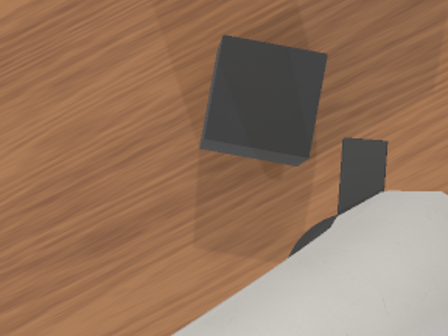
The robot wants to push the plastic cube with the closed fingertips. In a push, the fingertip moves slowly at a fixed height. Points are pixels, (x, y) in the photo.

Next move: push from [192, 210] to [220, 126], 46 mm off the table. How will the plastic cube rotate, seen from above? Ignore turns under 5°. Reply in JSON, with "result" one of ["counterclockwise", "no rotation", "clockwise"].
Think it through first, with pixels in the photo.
In the photo, it goes mostly up.
The center of mass is at [261, 102]. Projected to the push's height, it's at [264, 98].
The push's line passes left of the center of mass.
Pushing up, left of the center of mass, turns it clockwise.
Answer: {"result": "clockwise"}
